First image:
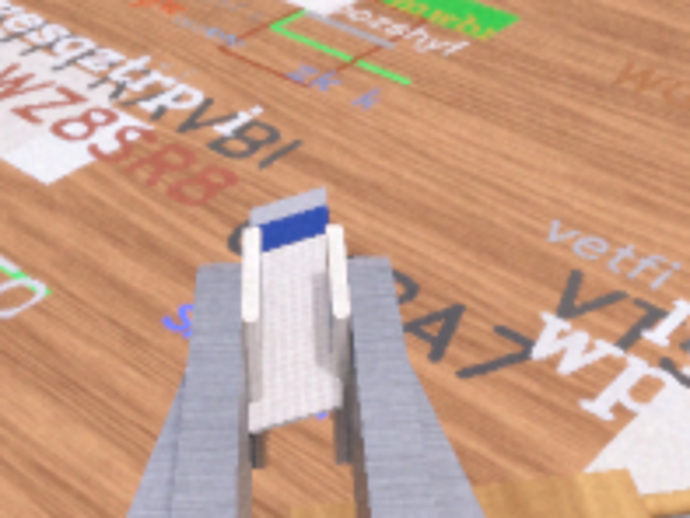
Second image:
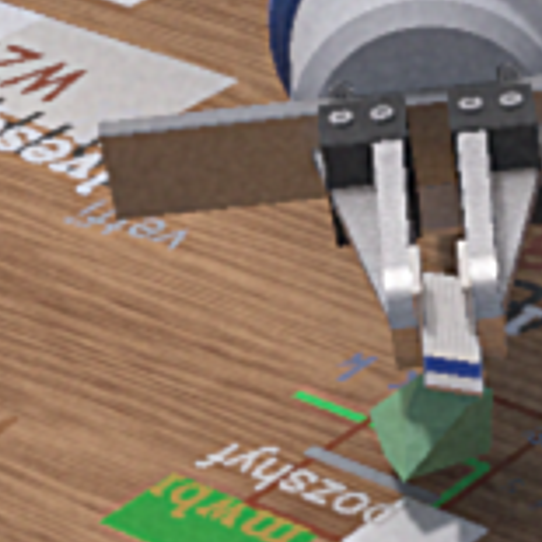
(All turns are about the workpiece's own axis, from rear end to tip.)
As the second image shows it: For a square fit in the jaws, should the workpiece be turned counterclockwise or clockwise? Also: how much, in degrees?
counterclockwise, 18°

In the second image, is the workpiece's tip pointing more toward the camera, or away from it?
toward
